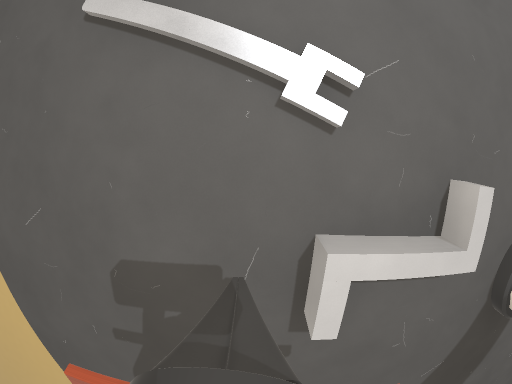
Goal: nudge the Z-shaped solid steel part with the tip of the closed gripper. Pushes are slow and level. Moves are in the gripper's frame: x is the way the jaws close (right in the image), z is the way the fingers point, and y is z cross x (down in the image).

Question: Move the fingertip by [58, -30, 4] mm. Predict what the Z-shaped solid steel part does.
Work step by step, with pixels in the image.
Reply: The push goes from [238, 285] to [346, 235].
In the image, it goes mostly right.
The center of mass is at [404, 255].
The push's line passes above the center of mass.
Pushing right, above the center of mass, turns it clockwise.
Answer: It slides, and turns clockwise by about 5° (seen from above).

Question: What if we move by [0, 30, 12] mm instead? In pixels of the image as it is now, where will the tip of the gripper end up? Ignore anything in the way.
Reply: [241, 309]

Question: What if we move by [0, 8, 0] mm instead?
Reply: [239, 295]
